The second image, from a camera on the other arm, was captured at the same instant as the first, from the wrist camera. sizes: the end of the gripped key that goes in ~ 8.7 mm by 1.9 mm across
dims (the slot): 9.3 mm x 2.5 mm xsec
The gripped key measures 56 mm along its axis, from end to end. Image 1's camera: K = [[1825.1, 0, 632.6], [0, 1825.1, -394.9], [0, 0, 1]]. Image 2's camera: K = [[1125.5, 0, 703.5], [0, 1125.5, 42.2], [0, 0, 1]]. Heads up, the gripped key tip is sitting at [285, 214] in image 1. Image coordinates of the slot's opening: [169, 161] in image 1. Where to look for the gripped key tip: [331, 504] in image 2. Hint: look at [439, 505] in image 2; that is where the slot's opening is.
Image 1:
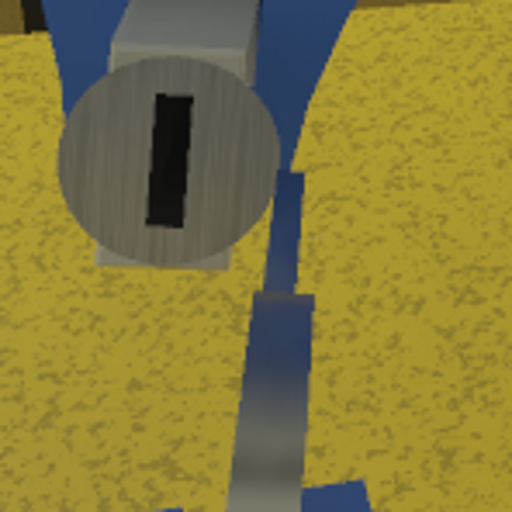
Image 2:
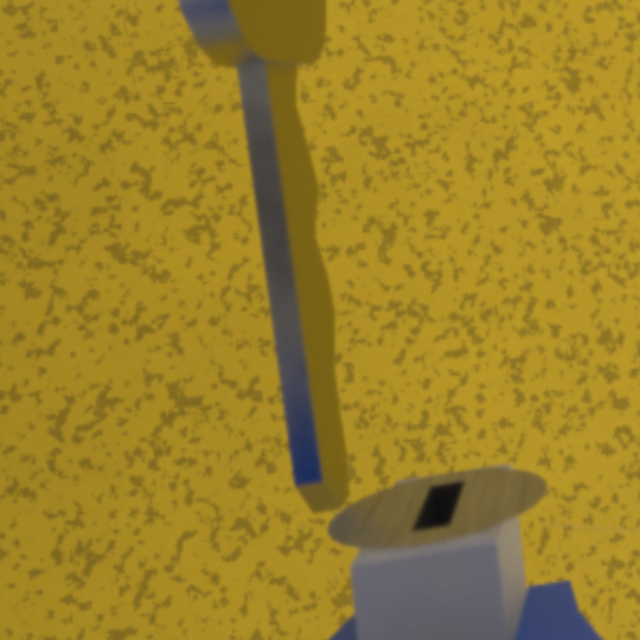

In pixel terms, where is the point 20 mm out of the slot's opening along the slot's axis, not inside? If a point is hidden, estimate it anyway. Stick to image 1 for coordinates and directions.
[120, 312]
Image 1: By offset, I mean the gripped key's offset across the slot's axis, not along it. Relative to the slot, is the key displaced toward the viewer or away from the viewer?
Away from the viewer
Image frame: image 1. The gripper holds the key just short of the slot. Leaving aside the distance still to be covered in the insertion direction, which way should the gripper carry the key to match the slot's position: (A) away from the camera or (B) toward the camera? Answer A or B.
B
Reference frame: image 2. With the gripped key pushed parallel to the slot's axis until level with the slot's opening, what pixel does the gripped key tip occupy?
[332, 507]
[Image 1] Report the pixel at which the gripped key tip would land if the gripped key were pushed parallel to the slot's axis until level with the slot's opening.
[285, 213]
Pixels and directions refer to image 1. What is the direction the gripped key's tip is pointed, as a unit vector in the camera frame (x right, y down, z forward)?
[-0.15, -0.09, 0.98]
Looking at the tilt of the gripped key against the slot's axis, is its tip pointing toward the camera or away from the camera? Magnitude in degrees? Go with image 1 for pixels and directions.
away, 2 deg
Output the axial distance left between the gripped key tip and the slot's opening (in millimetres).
0.2 mm
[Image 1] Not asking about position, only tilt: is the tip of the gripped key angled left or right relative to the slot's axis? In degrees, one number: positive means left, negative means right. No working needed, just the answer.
1
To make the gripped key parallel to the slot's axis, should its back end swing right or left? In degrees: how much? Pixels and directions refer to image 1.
left, 1 deg
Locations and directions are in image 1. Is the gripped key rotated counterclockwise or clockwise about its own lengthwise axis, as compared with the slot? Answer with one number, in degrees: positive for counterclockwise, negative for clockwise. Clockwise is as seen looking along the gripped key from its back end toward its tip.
-2
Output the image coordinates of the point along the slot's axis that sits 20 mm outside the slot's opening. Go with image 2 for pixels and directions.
[409, 213]
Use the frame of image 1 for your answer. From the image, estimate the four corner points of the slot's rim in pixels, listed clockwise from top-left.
[155, 93], [193, 95], [183, 227], [145, 226]
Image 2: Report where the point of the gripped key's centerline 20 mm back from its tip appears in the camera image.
[292, 223]
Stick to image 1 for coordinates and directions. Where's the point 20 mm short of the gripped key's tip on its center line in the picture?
[270, 363]
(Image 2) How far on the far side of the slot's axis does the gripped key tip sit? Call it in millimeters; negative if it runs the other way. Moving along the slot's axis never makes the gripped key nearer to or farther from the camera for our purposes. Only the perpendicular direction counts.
4.8
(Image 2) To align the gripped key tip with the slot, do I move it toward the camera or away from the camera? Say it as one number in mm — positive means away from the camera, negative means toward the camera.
-4.8
